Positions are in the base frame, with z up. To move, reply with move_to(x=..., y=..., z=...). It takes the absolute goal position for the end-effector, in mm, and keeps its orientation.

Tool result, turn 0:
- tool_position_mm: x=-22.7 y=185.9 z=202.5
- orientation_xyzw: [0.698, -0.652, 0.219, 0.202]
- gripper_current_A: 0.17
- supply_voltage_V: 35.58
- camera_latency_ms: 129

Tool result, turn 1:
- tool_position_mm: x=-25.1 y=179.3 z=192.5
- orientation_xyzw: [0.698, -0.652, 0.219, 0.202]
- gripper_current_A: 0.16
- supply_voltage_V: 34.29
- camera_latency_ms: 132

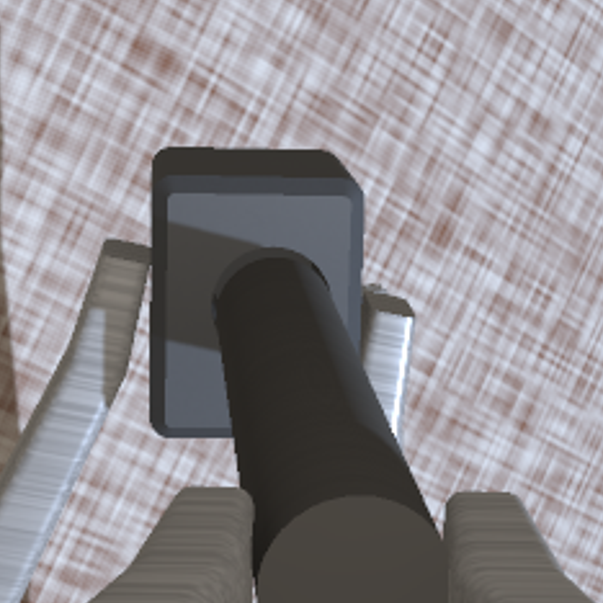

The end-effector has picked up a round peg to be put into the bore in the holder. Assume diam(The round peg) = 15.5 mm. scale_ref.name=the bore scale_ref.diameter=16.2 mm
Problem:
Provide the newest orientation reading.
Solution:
[0.698, -0.652, 0.219, 0.202]
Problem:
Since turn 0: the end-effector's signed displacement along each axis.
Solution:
x=-2.4 y=-6.6 z=-10.0
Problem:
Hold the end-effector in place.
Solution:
move_to(x=-25.1, y=179.3, z=192.5)
